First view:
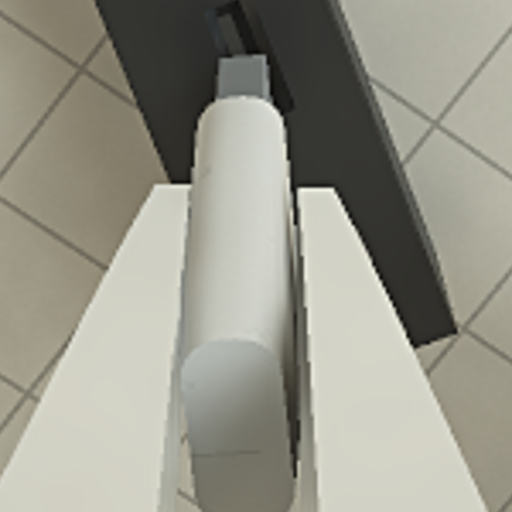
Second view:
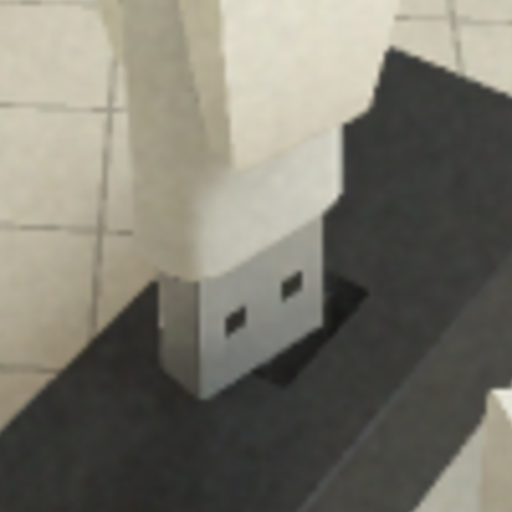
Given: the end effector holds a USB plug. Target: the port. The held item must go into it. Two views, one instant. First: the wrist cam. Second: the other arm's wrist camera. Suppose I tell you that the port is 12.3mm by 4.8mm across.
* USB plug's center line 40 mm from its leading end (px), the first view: (239, 385)
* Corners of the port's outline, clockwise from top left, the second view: (316, 265), (371, 292), (284, 390), (228, 359)
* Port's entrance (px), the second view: (301, 325)
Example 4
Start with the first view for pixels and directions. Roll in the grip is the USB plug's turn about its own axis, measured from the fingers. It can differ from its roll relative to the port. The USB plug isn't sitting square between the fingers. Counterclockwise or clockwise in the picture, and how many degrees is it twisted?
Counterclockwise, 7°
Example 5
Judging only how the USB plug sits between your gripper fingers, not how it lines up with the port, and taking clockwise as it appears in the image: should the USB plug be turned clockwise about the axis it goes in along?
Yes
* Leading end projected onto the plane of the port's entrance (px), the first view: (248, 112)
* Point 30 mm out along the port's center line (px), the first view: (261, 220)
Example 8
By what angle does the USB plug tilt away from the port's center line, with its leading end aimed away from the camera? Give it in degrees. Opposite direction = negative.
-2
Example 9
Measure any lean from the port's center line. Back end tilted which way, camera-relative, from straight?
Away from the camera.
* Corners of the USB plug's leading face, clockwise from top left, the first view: (218, 57), (266, 53), (278, 169), (231, 173)
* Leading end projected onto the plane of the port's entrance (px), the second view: (243, 350)
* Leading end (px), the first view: (248, 113)
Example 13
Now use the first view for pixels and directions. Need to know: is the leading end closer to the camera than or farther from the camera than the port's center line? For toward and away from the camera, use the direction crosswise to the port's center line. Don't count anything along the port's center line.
Farther
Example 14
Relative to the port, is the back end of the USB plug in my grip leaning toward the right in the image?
No
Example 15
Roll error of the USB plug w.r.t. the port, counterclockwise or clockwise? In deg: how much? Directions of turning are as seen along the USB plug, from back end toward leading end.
Clockwise, 15°
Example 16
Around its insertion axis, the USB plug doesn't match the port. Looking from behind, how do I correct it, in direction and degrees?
Counter-clockwise by 15°
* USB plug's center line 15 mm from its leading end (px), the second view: (238, 183)
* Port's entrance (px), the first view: (250, 61)
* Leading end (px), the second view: (243, 346)
